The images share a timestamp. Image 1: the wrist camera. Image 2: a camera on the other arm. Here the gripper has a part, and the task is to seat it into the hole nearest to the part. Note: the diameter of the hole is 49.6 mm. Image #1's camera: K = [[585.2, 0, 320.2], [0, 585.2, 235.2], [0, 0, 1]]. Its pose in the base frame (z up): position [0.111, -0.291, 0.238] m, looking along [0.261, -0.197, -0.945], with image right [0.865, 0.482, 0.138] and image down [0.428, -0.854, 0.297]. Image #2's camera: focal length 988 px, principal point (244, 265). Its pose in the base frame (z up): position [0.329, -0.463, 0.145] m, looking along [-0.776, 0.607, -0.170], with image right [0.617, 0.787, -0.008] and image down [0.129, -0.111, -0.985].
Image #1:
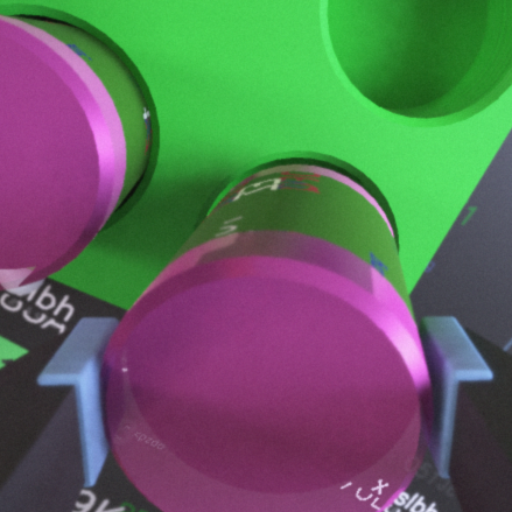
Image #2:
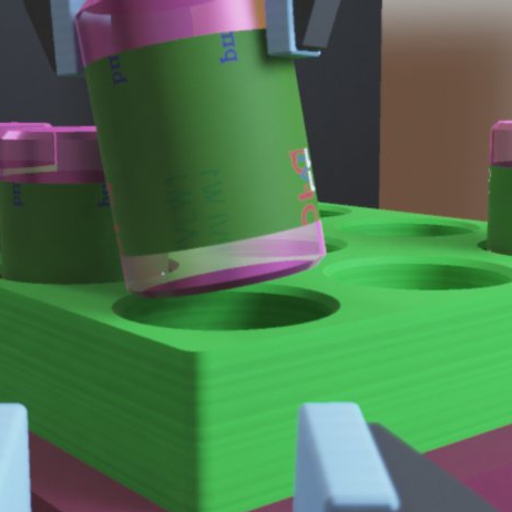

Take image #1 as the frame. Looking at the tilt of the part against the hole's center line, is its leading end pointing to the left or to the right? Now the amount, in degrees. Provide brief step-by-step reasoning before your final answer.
Leading end at (299, 258)
50 mm back along its center line: (275, 361)
If it were straight, that would be at (331, 359)
The difference has a component of 53.6 px to the left
At about 6.11 px/mm, that's 53.6 / 6.11 = 8.8 mm
Its tail end leans asin(8.8 / 50) = 10° that way, so its leading end points to the right
So: 10° right
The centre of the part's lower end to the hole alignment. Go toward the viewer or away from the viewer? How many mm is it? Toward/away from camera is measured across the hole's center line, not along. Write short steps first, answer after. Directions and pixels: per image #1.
Image #1: leading end at (299, 258), hole at (297, 255)
Image #2: leading end at (228, 278), hole at (226, 304)
Let g be the gap along the axis, d the offset away from image #1's camera, and s the offset to the right in image #1
s ≈ 0.3 mm
In image #1 it looks 0.9 mm out along the axis: 0.34 g + 0.94 d = 0.9
In image #2 it looks 6.1 mm out along the axis: 0.98 g - 0.21 d - 0.03 s = 6.1
Solving: g = 6.0 mm, d = -1.2 mm
So: 1.2 mm away
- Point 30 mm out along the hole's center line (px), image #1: (312, 302)
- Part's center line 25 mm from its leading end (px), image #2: (208, 172)
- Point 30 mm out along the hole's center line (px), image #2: (224, 176)
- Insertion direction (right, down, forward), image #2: [0.01, 0.99, 0.17]
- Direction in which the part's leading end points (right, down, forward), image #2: [0.18, 0.98, 0.10]
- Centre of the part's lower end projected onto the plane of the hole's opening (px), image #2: (228, 302)
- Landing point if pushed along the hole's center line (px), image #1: (297, 250)
